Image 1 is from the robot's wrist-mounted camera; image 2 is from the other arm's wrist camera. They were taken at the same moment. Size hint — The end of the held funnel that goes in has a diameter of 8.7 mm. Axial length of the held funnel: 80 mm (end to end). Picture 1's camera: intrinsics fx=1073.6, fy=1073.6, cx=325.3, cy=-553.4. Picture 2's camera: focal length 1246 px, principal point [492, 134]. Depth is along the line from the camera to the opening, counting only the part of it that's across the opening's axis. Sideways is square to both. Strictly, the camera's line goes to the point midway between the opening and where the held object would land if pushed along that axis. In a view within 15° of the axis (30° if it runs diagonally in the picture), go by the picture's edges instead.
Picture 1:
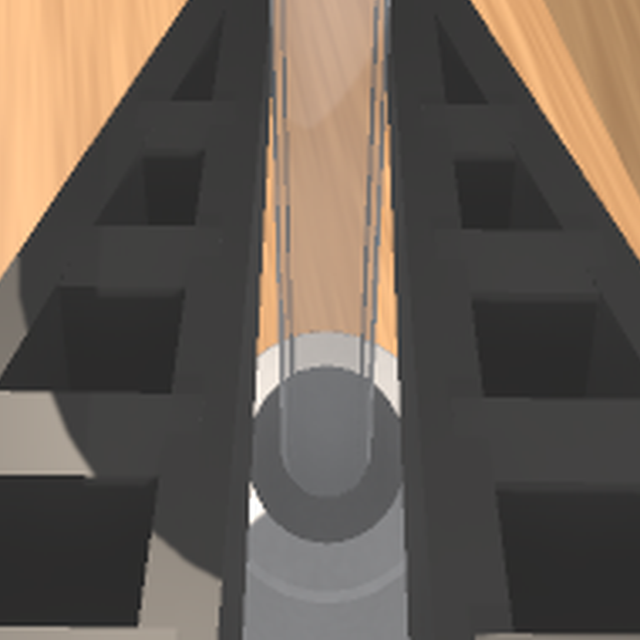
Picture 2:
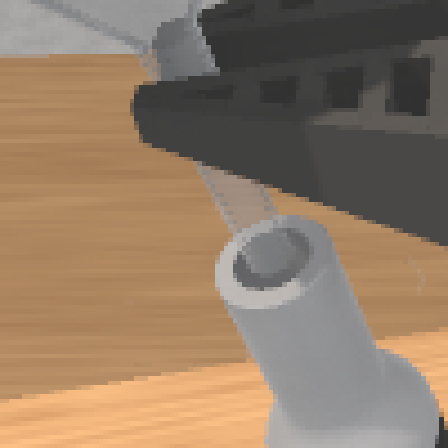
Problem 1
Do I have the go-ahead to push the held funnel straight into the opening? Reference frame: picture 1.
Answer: Yes. It's lined up and straight, so slide it straight in.
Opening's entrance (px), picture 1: [326, 448]
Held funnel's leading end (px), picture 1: [326, 445]
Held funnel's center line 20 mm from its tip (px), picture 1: [328, 231]
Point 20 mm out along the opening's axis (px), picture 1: [328, 233]
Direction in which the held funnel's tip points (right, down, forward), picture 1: [-0.01, 0.98, 0.20]
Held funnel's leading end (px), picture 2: [271, 258]
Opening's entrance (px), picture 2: [272, 258]
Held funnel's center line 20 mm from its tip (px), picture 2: [227, 165]
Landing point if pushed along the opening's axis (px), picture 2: [271, 259]
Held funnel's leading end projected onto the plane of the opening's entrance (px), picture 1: [326, 447]
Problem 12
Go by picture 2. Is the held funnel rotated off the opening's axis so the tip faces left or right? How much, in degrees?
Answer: 0.1° left
